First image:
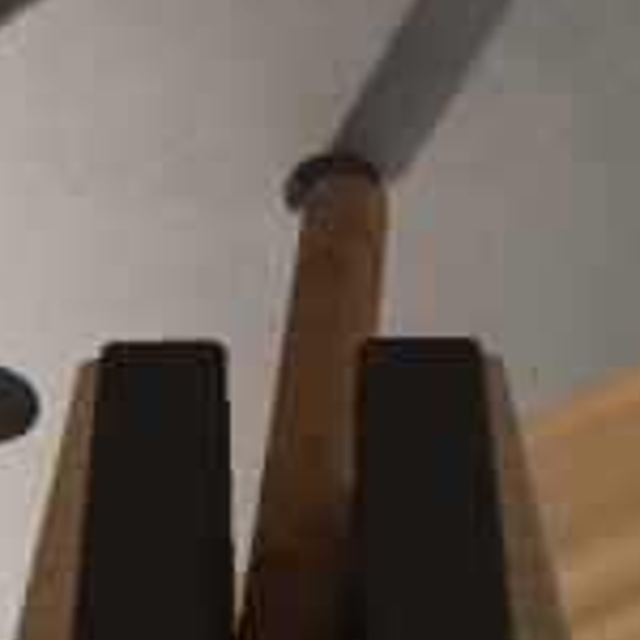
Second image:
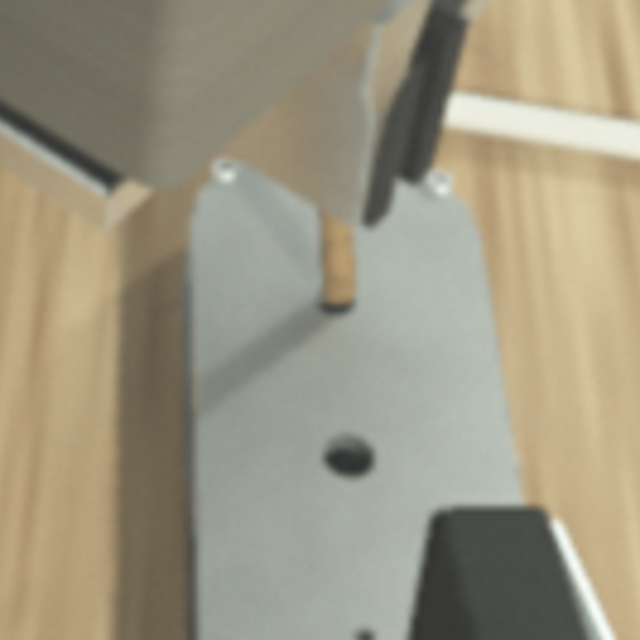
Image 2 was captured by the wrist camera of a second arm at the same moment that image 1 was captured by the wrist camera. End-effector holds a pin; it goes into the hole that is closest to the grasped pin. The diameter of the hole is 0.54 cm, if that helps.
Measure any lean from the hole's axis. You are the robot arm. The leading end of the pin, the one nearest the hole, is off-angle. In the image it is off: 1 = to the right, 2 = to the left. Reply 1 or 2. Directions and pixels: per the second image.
1
